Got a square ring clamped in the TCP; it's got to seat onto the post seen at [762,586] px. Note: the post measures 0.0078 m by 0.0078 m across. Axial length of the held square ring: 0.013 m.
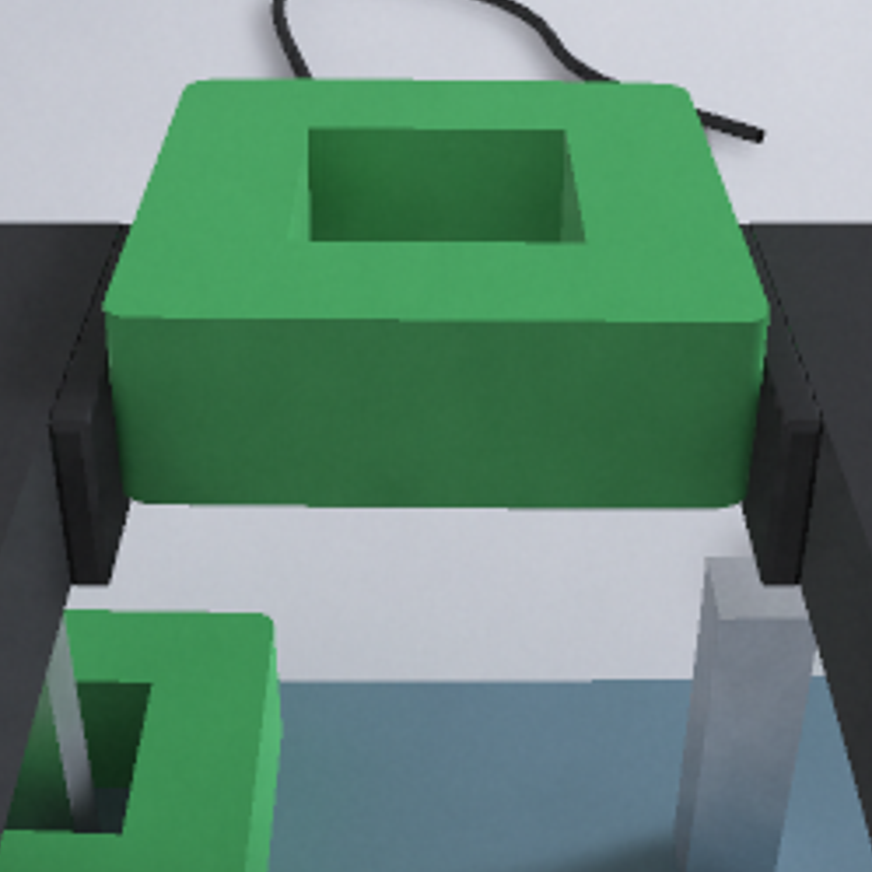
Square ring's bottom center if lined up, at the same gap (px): (791, 363)
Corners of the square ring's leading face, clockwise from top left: (195, 232), (674, 235), (751, 511), (117, 506)
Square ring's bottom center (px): (434, 352)
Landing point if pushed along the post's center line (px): (434, 577)
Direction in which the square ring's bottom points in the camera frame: [-0.01, 0.87, 0.49]
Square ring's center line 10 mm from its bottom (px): (436, 224)
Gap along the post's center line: 20 mm
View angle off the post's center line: 53 degrees
